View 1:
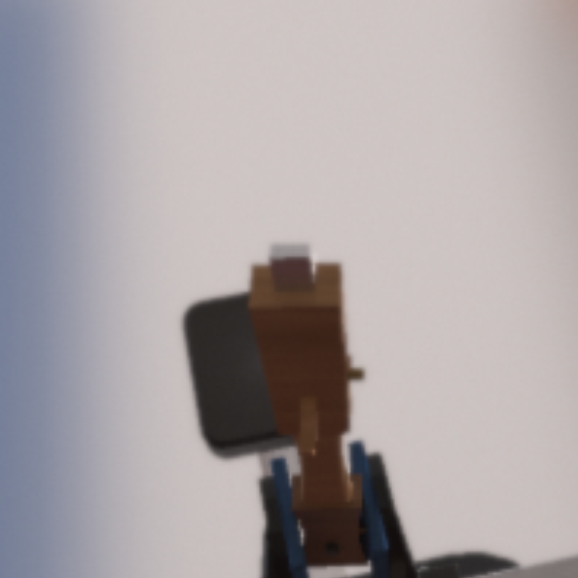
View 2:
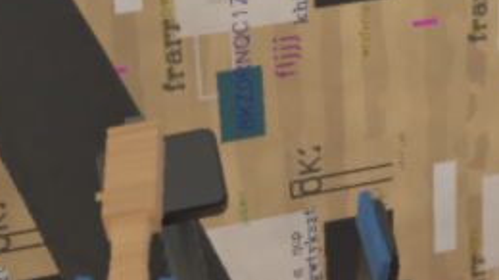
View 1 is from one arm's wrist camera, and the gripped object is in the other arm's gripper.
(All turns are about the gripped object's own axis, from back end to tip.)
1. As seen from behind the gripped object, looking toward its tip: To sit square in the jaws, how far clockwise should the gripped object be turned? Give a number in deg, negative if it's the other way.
13
